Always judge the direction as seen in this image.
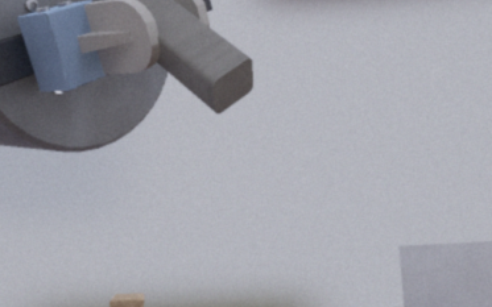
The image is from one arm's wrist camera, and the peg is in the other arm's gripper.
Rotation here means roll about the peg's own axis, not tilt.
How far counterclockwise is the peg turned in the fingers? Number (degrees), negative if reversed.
19
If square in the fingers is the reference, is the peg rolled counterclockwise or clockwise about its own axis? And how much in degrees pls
Counterclockwise, 19 deg
